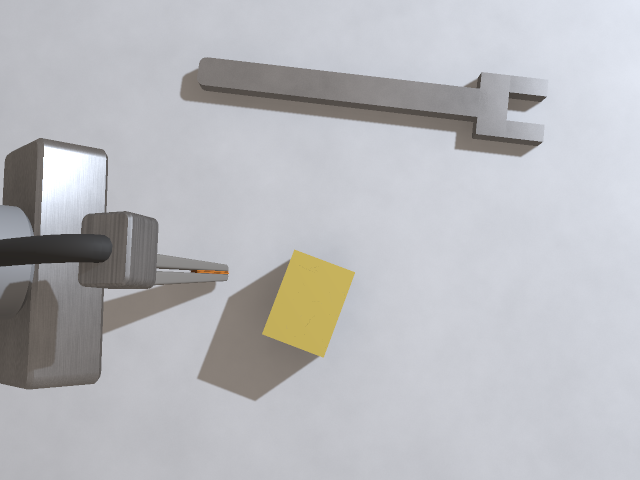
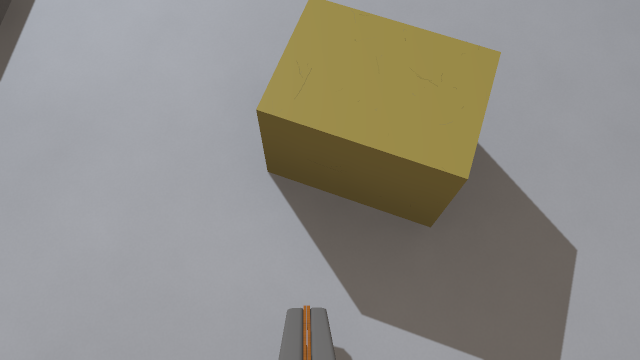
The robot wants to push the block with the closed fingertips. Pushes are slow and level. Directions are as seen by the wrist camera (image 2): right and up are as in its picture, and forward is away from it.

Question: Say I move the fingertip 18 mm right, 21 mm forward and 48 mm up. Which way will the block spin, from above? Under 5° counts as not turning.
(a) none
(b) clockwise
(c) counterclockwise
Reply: a
